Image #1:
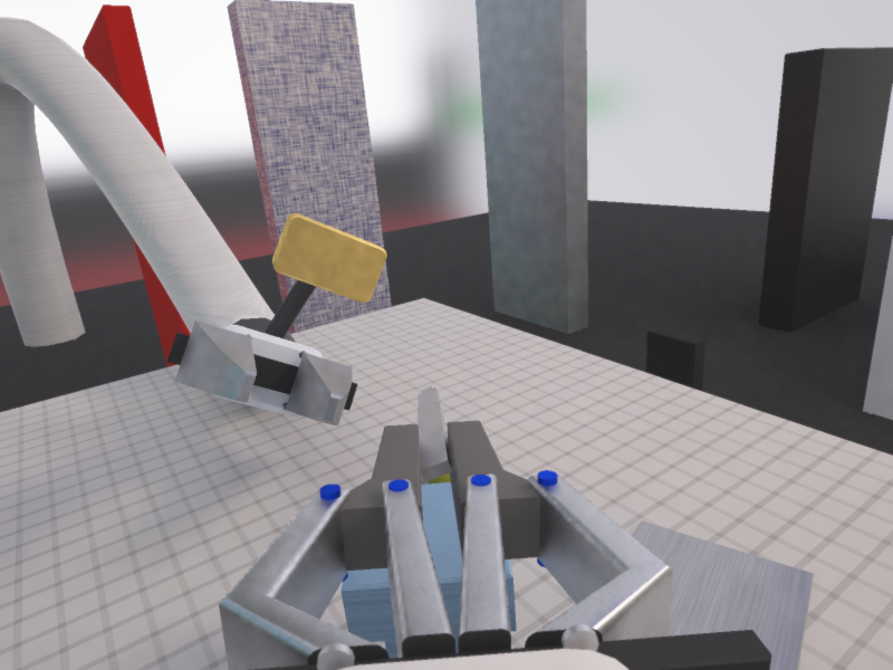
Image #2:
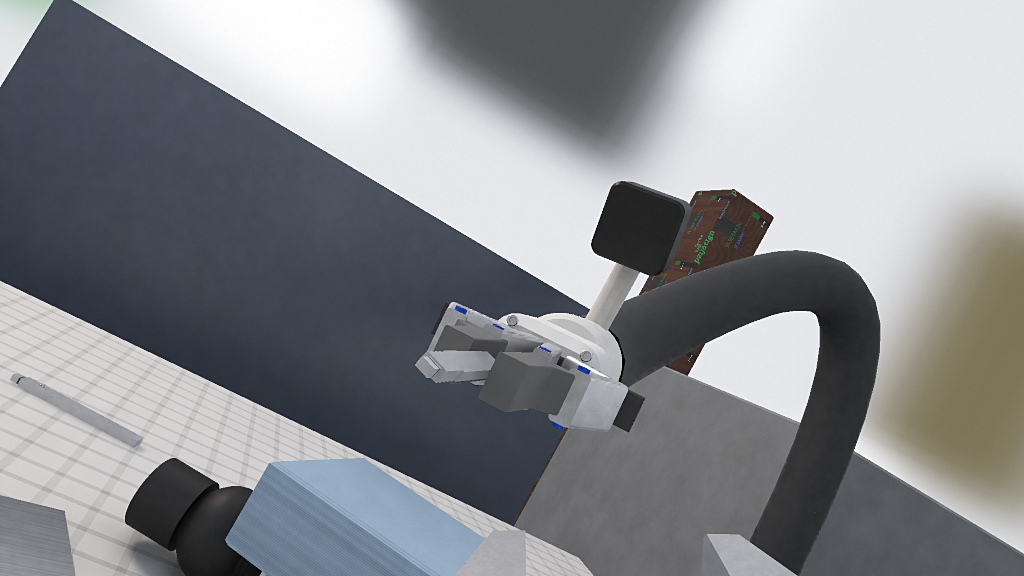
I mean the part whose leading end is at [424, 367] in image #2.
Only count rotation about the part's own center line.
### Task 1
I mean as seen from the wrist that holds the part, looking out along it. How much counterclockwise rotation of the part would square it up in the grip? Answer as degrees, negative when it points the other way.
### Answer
-19
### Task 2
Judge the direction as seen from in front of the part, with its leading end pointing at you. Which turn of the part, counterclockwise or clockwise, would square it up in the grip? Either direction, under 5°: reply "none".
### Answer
counterclockwise
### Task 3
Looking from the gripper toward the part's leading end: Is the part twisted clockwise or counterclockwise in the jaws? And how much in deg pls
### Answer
19° counterclockwise
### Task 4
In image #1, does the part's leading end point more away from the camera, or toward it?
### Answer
away
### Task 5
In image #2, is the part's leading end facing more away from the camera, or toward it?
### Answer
toward
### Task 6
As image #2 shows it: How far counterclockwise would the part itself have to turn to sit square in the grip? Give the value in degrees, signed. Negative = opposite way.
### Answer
+19
